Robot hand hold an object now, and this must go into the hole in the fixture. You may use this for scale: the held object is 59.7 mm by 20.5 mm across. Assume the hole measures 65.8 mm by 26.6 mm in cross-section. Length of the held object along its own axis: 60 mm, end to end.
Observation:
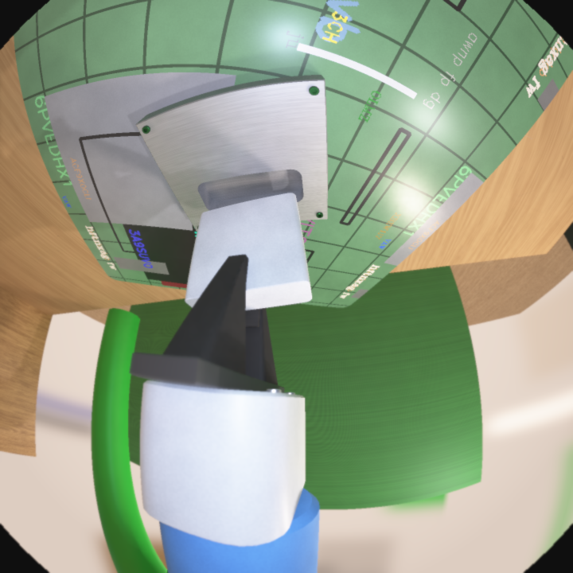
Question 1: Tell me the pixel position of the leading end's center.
(249, 213)
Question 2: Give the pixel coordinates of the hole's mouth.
(249, 191)
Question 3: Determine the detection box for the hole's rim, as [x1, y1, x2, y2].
[194, 168, 304, 213]
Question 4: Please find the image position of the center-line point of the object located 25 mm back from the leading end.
(248, 243)
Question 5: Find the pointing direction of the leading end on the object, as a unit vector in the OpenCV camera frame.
[-0.07, -0.87, 0.49]
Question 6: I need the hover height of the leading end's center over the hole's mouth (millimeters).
11.2
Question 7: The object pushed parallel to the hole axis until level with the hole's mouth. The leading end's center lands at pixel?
(251, 201)
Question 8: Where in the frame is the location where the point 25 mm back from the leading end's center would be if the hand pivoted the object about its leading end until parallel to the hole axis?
(245, 244)
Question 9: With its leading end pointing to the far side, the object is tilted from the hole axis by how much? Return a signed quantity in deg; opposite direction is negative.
3
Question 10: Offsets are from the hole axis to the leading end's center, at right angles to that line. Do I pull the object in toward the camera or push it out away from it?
Pull it in toward the camera, 8.4 mm.
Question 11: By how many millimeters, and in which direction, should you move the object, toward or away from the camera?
8.4 mm toward the camera
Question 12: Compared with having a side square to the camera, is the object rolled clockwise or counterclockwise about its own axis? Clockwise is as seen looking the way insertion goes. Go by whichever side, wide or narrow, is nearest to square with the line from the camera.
Counterclockwise
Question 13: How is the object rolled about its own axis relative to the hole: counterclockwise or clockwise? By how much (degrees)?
3° counterclockwise
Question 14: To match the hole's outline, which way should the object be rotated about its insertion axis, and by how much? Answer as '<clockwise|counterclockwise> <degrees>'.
clockwise 3
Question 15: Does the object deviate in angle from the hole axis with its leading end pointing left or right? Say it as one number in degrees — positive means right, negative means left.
-4
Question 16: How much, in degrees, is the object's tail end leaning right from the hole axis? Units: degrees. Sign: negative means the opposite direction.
4
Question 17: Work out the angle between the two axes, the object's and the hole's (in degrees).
5
